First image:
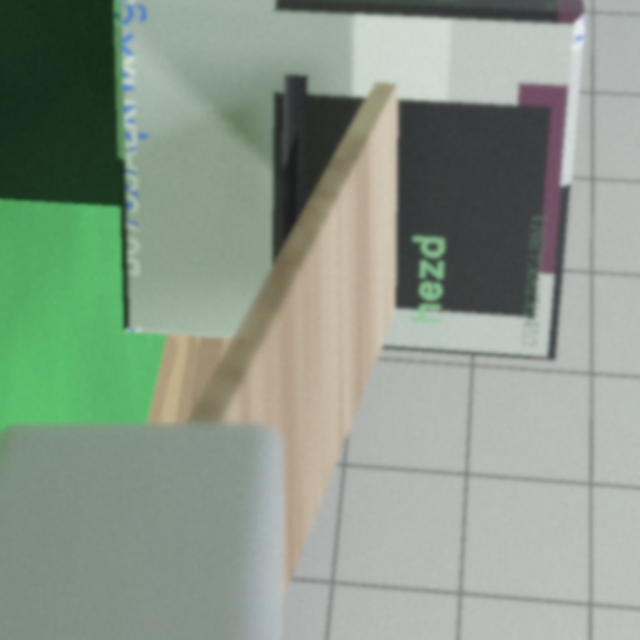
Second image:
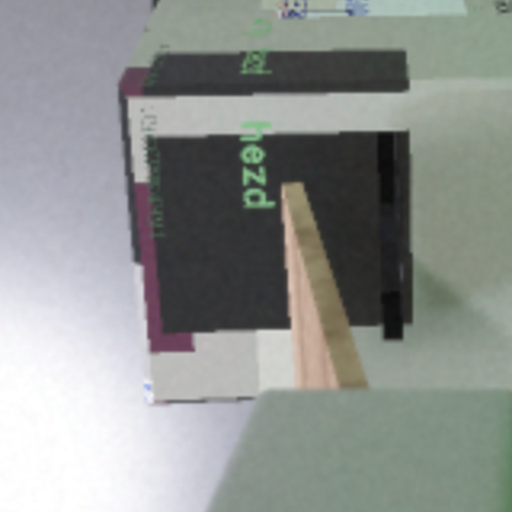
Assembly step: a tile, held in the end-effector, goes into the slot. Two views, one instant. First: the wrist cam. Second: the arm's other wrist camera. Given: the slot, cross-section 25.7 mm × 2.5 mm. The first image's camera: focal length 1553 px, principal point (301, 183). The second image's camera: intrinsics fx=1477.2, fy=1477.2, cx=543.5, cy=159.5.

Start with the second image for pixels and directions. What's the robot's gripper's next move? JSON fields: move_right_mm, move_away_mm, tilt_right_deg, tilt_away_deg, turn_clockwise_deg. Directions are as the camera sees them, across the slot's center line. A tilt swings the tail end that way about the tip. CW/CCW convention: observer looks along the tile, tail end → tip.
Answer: {"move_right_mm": 10.0, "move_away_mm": -3.2, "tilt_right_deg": -7, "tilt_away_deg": 5, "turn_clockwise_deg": 1}
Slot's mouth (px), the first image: (294, 191)
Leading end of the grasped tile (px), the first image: (385, 200)
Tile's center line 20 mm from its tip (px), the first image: (340, 298)
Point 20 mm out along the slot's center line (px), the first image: (267, 268)
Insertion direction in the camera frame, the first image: [0.12, -0.35, 0.93]
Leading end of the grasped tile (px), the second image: (298, 295)
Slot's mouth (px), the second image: (390, 238)
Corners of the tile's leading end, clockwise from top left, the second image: (281, 183), (301, 181), (315, 402), (296, 404)
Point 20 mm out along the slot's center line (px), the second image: (395, 318)
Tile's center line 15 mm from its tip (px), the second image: (312, 349)
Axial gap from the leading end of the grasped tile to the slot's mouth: 8.1 mm
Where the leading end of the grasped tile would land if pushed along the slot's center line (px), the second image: (301, 264)
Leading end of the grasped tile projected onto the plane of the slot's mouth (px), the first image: (391, 172)
